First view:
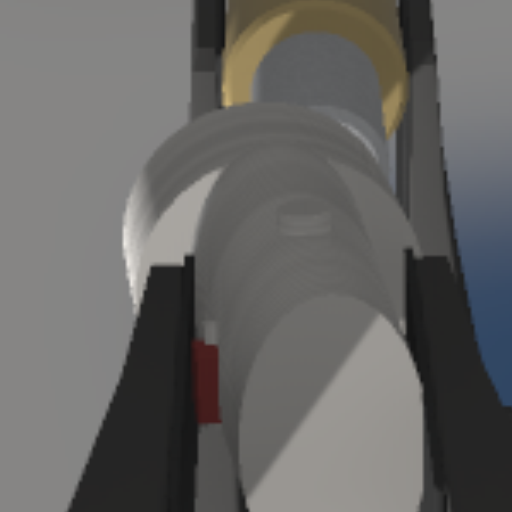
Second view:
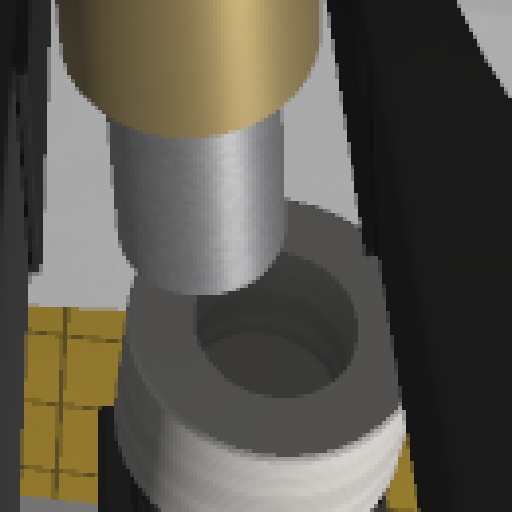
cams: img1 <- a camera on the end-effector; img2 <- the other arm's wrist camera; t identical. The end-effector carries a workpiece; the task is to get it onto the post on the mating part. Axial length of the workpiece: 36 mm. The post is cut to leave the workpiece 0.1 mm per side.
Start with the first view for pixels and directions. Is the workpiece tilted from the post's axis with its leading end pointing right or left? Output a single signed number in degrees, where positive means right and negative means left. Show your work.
Leading end at [259, 231]
30 mm back along its center line: [318, 400]
If it were straight, that would be at [258, 424]
The difference has a component of 60.2 px right
At about 16.48 px/mm, that's 60.2 / 16.48 = 3.7 mm
Its rear end leans asin(3.7 / 30) = 7° that way, so its leading end points left
=> -7
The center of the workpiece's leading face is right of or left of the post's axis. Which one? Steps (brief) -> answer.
Leading end at [259, 231], post at [320, 175]
Gap along the axis ≈ 10.3 mm
Pushed straight on, it lands at [259, 178]
Its miss has a component of 60.3 px left
Scale that way ≈ 13.21 px/mm
Offset = 60.3 / 13.21 = 4.6 mm
=> Left
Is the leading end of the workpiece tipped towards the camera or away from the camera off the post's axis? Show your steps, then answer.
If it were straight, the workpiece would be seen about 23° from end-on
It's seen about 21° from end-on
Its rear end leans 23 - 21 = 2° towards the camera, so its leading end points away from the camera
=> Away
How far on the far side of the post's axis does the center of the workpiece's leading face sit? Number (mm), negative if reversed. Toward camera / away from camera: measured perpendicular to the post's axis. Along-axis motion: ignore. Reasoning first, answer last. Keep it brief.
Leading end at [259, 231], post at [320, 175]
Gap along the axis ≈ 10.3 mm
Pushed straight on, it lands at [259, 178]
Its miss has a component of 1.5 px away from the camera
Scale that way ≈ 12.26 px/mm
Offset = 1.5 / 12.26 = 0.1 mm
=> 0.1
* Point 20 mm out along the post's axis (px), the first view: [326, 283]
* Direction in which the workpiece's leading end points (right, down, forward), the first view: [-0.11, -0.29, 0.95]
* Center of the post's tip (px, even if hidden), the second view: [201, 231]
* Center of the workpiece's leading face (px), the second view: [276, 322]
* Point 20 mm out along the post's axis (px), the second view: [211, 408]
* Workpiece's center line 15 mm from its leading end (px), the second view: [253, 439]
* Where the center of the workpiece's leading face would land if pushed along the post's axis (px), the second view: [273, 229]
